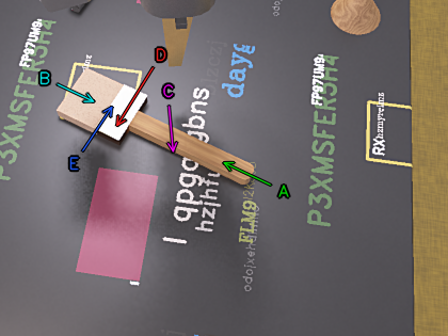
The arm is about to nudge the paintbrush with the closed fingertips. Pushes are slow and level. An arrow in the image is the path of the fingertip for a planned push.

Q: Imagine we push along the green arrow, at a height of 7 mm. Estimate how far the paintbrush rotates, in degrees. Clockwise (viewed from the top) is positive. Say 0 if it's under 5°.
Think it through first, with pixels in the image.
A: The push goes from (270, 184) to (224, 162).
In the image, it goes mostly left.
The center of mass is at (136, 121).
The push's line passes through the center of mass.
Pushing left, through the center of mass, slides it with almost no turn.
Answer: 0
